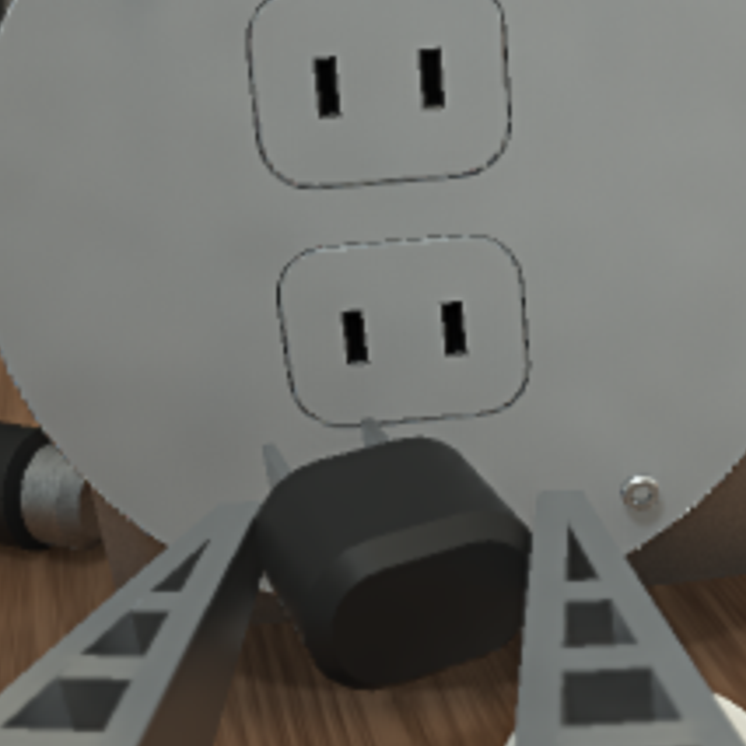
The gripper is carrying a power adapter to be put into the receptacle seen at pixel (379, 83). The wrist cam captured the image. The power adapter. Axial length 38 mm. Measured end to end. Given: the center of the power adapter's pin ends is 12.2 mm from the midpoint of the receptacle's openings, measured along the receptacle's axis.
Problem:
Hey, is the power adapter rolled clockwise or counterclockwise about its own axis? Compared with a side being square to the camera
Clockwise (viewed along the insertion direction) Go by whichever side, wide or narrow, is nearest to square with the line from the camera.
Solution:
clockwise

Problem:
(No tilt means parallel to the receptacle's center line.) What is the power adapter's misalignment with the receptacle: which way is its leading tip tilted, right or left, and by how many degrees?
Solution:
Left, 21 degrees

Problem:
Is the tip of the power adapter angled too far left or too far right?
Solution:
Too far left

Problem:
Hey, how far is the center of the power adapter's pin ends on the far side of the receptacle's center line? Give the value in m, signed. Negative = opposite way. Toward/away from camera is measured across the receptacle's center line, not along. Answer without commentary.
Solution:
0.0434

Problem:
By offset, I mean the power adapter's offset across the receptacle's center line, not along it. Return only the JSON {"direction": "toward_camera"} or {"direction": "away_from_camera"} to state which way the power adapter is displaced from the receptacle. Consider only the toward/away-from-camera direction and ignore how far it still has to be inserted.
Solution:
{"direction": "away_from_camera"}

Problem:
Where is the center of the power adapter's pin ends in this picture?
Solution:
(319, 452)

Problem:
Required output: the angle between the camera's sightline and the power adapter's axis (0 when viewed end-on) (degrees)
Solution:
31

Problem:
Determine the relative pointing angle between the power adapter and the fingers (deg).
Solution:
27

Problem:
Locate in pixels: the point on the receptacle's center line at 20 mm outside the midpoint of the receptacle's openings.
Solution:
(372, 125)

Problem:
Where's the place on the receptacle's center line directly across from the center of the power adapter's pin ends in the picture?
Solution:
(375, 107)

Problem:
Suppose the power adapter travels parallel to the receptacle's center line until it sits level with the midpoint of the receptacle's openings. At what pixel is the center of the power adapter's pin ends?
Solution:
(325, 409)
